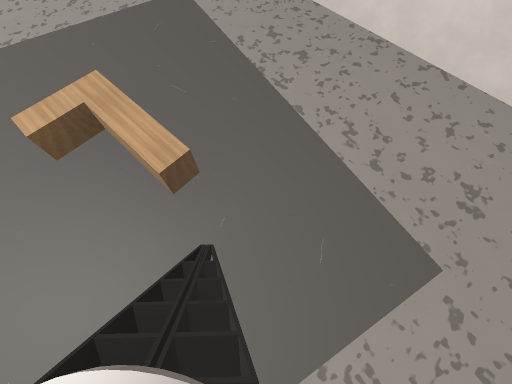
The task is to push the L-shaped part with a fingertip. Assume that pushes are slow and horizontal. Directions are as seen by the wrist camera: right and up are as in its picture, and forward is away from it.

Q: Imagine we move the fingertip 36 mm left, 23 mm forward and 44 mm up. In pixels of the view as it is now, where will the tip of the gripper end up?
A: [160, 176]

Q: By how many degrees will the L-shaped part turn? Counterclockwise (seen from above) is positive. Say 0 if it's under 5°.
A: 0

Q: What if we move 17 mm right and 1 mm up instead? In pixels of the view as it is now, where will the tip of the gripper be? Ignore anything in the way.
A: [236, 247]

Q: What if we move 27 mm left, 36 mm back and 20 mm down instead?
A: [128, 313]

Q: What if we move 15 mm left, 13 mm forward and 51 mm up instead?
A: [188, 164]

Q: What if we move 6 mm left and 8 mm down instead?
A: [197, 262]
